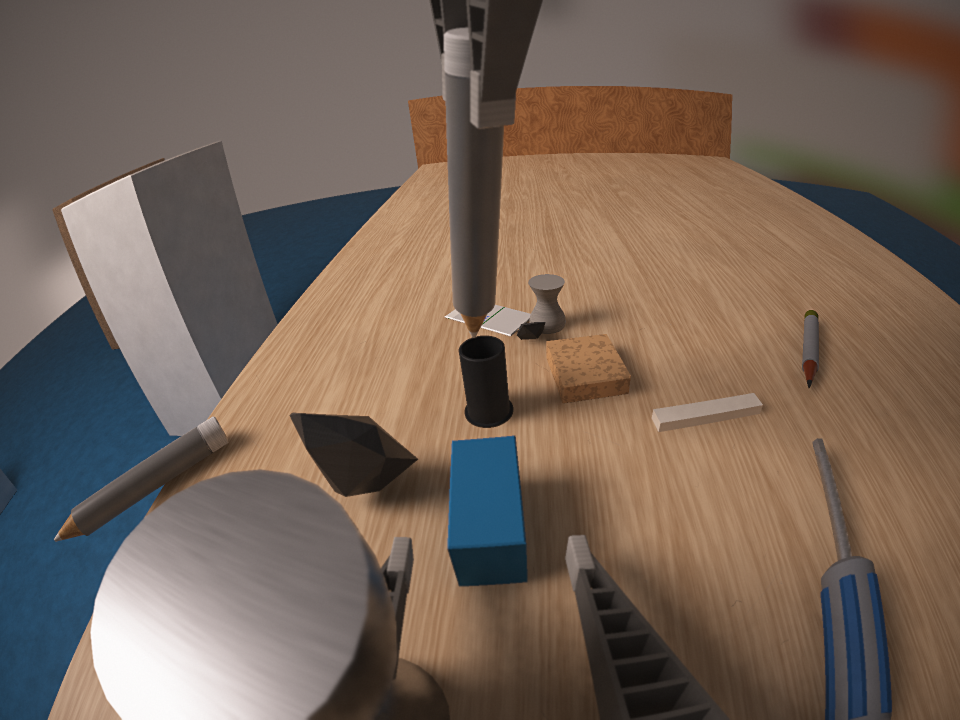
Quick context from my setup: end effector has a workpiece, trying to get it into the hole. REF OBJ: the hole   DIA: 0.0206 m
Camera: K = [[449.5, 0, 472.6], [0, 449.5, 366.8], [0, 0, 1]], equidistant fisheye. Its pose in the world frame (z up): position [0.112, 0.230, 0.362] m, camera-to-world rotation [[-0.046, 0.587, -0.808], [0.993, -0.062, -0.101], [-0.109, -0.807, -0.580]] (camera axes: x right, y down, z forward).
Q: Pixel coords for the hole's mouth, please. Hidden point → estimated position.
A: (481, 347)

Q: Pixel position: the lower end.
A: (473, 336)

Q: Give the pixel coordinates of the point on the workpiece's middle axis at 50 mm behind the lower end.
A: (474, 254)

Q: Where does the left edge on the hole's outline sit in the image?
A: (461, 349)

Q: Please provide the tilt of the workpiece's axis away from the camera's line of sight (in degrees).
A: 41 degrees

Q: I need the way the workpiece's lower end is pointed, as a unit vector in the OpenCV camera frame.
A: [0.00, 0.61, 0.79]

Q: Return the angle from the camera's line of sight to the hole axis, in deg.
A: 57 degrees

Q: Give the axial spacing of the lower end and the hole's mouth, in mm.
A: 9.3 mm

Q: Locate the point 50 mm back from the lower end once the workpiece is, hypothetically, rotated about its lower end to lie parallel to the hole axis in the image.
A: (461, 238)

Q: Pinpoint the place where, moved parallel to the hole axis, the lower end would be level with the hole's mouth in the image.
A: (475, 352)

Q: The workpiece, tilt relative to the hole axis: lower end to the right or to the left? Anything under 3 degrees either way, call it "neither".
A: Left

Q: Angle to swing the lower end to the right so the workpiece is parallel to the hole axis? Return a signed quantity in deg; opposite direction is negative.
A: 5

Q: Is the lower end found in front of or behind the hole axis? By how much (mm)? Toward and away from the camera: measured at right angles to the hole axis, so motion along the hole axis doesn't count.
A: In front, 3.9 mm

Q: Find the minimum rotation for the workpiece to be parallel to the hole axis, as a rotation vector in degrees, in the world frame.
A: [7, -17, 0]

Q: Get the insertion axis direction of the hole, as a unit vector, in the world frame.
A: [0.00, 0.00, -1.00]

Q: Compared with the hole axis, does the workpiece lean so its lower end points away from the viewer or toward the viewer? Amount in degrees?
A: Away, 17 degrees

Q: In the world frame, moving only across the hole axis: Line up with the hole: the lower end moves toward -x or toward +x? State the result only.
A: -x
